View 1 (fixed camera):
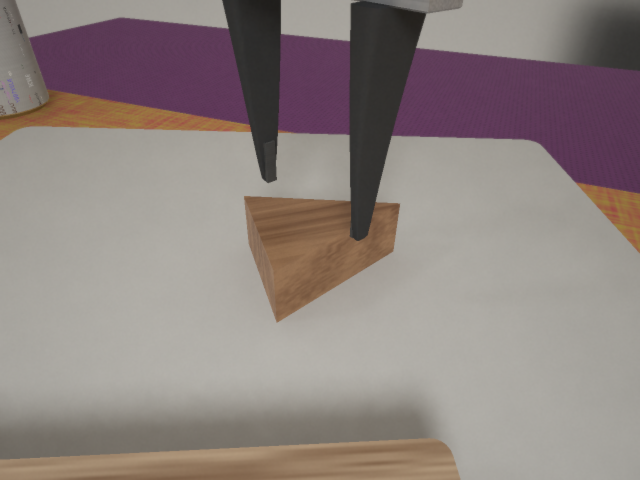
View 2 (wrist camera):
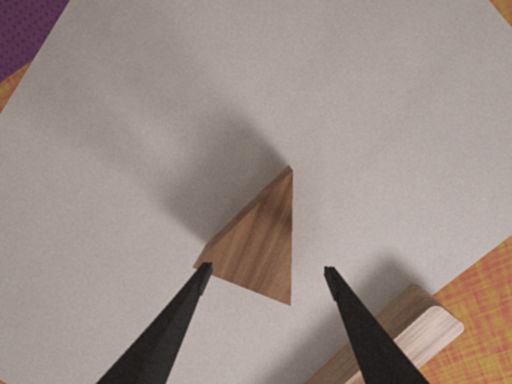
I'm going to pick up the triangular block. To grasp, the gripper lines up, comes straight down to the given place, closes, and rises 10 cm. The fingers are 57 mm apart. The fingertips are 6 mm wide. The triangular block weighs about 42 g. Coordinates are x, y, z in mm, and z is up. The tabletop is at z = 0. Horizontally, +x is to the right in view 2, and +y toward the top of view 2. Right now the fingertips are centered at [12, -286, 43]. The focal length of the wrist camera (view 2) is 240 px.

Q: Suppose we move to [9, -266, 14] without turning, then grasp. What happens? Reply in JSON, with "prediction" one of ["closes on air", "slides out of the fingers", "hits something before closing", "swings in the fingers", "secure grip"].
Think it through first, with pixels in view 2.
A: Open fingertips: [217, 212] and [310, 214]
Their height above the table: 14 mm
Way in: clear.
The fingers overlap it by 17 mm from their tips.
Width at the pads: 31 mm
Once gripped, the pads press on it about 25° from head-on.
Weight: about 42 g
Center of mass: [258, 240], 17 mm horizontally from the middle of where it's gripped
The pads can hold that.
Answer: {"prediction": "secure grip"}
